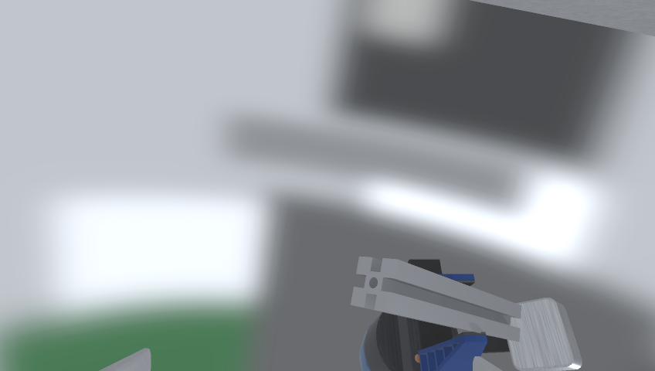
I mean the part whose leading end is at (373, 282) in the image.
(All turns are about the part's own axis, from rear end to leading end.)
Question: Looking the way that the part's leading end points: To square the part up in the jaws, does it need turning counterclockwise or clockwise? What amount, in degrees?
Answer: Clockwise, 18 deg
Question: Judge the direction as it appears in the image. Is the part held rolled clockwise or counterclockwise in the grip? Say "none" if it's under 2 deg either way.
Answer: Clockwise
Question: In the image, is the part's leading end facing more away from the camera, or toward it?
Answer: Toward
